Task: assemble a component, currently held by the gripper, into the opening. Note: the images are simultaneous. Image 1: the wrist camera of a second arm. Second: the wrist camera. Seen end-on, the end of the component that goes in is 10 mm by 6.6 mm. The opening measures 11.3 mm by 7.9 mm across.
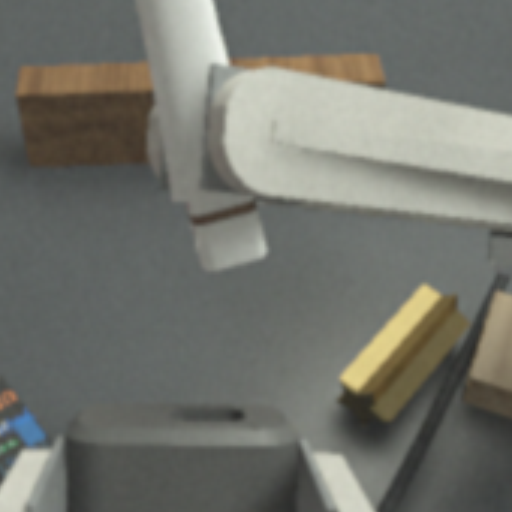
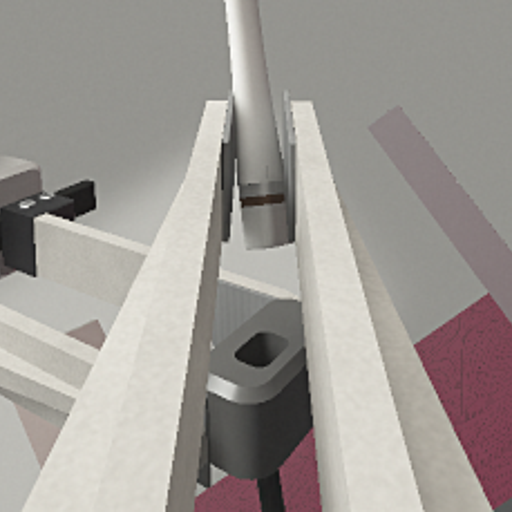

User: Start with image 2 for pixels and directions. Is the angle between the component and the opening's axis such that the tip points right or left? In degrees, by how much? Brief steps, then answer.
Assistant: Tip at [269, 246]
30 mm back along its center line: [251, 87]
If it were straight, that would be at [266, 87]
The difference has a component of 15.0 px left
At about 5.18 px/mm, that's 15.0 / 5.18 = 2.9 mm
Its rear end leans asin(2.9 / 30) = 6° that way, so its tip points right
Answer: Right, 6 degrees
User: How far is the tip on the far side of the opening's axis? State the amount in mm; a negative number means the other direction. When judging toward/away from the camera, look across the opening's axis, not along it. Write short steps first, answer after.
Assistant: Image 2: tip at [269, 246], opening at [262, 348]
Image 1: tip at [233, 257], opening at [207, 414]
Let g be the gap along the axis, d the offset away from image 2's camera, and s the offset to the right in image 2
s ≈ 1.8 mm
In image 2 it looks 16.8 mm out along the axis: 0.85 g + 0.53 d = 16.8
In image 1 it looks 3.6 mm across the axis (right is positive): -0.81 d - 0.58 s = 3.6
Solving: g = 23.3 mm, d = -5.7 mm
Answer: -5.7
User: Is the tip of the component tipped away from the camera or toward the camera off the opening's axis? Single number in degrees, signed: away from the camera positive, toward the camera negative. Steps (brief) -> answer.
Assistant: If it were straight, the component would be seen about 65° from end-on
It's seen about 86° from end-on
Its rear end leans 86 - 65 = 21° away from the camera, so its tip points toward the camera
Answer: -21
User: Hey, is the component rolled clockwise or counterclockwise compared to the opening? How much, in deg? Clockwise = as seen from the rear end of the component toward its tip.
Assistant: Counterclockwise, 6 degrees
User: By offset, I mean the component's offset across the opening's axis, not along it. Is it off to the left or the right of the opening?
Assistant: right
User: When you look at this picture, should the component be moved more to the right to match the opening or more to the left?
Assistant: left
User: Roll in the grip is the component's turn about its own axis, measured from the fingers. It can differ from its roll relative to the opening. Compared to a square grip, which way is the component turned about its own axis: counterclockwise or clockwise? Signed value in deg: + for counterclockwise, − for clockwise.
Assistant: -30
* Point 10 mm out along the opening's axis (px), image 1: [208, 349]
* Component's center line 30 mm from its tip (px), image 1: [187, 62]
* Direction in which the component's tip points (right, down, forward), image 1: [0.24, 0.88, 0.41]
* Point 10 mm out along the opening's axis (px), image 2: [261, 299]
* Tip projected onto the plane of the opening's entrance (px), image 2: [272, 367]
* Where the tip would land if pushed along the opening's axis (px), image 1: [230, 407]
